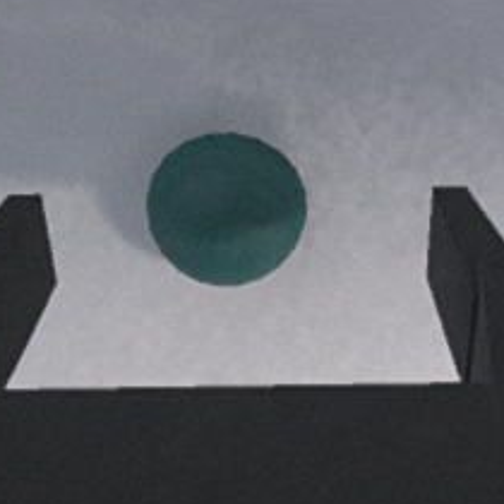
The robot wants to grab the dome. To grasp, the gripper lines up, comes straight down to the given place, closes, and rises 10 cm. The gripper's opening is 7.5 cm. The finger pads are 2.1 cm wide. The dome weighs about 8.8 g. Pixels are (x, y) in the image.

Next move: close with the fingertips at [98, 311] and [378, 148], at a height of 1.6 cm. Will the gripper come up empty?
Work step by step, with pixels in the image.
Way in: clear.
The fingers overlap it by 0.3 cm from their tips.
They meet a corner or a slope.
That's too steep for friction to hold.
Answer: Yes.
